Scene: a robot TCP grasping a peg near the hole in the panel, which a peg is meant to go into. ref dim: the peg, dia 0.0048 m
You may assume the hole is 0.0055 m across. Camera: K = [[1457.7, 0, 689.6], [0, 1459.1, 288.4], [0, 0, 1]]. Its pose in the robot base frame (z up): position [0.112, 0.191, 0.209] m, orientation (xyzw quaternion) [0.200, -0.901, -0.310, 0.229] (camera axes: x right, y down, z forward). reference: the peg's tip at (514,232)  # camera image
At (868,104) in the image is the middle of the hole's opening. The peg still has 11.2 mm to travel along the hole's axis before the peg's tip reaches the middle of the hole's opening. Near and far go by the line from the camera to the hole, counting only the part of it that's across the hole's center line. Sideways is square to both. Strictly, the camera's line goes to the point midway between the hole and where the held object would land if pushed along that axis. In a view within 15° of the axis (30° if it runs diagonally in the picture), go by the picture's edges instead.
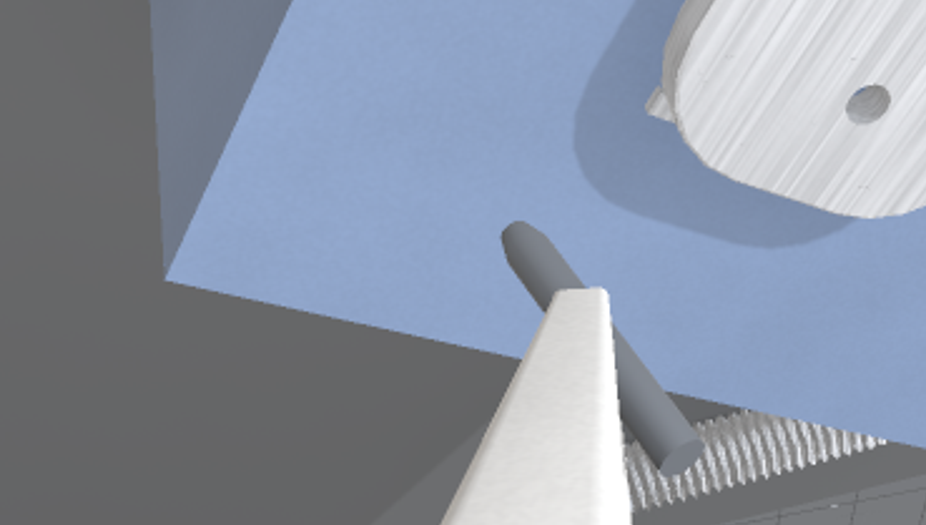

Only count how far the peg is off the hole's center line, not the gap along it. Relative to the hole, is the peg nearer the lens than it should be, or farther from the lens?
Nearer

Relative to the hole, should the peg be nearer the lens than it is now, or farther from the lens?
Farther

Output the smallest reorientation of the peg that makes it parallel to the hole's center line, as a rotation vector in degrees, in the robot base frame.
[-2, 18, 0]

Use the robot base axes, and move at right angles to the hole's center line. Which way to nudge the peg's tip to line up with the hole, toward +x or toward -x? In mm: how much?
-x, 37 mm

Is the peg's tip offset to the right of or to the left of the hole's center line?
left

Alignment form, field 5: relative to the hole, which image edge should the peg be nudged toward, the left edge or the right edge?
Right edge

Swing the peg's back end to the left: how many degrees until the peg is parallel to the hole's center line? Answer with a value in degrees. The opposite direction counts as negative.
12

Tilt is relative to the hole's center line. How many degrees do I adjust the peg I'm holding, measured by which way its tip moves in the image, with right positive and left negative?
12°

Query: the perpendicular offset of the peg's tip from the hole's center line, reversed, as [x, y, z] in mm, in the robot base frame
[-37.3, -22.2, 0.0]

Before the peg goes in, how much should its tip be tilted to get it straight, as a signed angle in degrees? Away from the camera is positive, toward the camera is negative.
+13°
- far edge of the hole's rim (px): (874,121)
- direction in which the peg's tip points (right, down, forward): [-0.54, -0.66, 0.52]
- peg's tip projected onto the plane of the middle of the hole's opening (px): (493,167)
